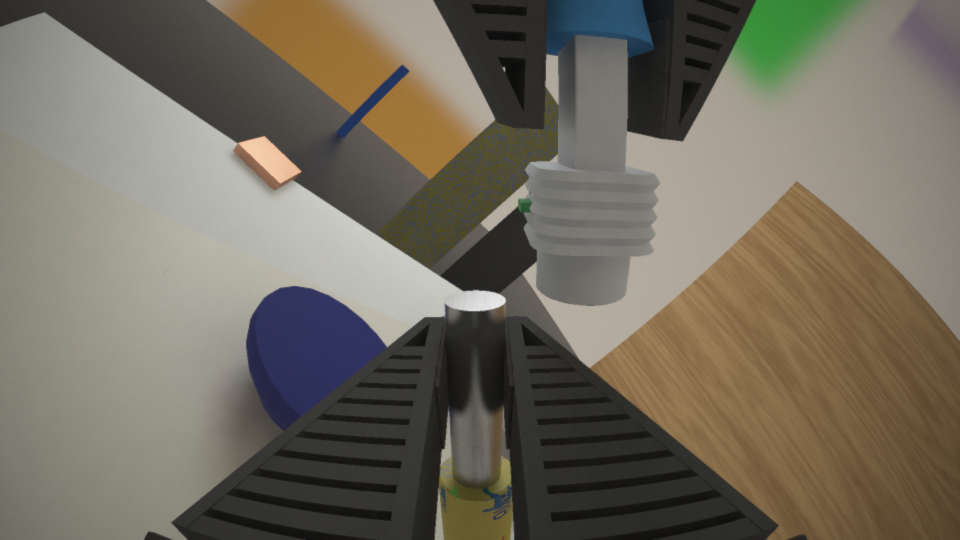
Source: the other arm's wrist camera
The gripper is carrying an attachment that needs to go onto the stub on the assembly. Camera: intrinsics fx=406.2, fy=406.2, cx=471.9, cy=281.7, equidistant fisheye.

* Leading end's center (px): (581, 287)
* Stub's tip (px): (474, 300)
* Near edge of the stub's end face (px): (470, 310)
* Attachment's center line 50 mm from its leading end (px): (589, 26)
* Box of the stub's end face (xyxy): [444, 290, 505, 310]
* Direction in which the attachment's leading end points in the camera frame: [0.01, 0.94, 0.35]
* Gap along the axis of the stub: 1.5 mm
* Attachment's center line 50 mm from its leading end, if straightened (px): (584, 31)
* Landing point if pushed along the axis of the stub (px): (580, 295)
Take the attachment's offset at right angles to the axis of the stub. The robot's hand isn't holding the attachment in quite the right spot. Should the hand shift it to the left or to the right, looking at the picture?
It should shift it to the left.
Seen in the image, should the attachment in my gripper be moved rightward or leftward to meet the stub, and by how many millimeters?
Leftward, 20.5 mm
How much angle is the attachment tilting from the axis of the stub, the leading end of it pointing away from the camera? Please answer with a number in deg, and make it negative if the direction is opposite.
+4
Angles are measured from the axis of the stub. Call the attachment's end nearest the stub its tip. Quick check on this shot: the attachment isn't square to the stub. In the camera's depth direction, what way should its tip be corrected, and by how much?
Toward the camera, 4°
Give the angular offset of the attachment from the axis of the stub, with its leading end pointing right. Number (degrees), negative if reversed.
-1
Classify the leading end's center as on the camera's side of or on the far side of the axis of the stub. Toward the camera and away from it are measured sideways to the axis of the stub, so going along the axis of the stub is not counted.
Far side
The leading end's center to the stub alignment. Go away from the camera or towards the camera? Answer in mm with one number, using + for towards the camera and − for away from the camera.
+4.9
